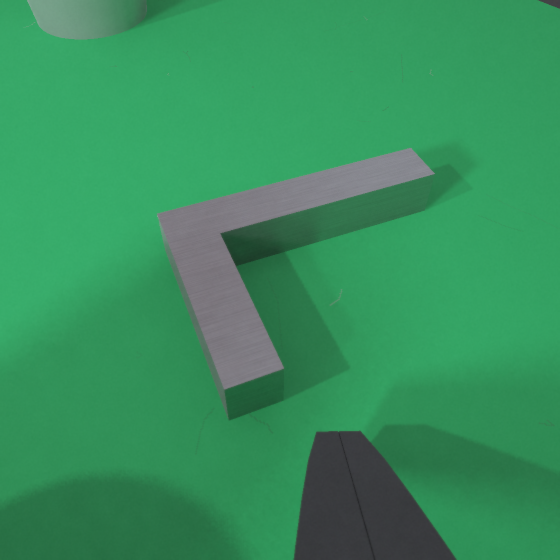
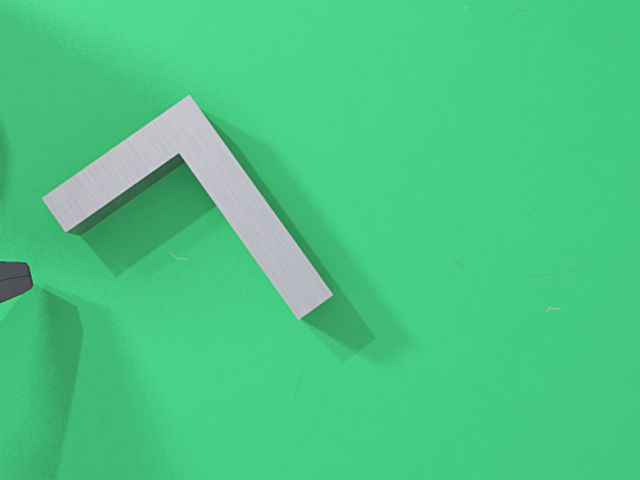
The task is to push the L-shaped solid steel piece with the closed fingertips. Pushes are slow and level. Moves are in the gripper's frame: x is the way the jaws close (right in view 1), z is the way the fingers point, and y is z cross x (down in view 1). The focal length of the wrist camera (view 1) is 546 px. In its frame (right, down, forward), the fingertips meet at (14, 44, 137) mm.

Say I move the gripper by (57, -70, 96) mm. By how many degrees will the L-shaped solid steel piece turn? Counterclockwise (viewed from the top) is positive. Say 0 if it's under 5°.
0

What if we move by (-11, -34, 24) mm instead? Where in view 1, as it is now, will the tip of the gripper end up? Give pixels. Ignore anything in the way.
(290, 299)

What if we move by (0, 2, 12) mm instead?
(331, 438)
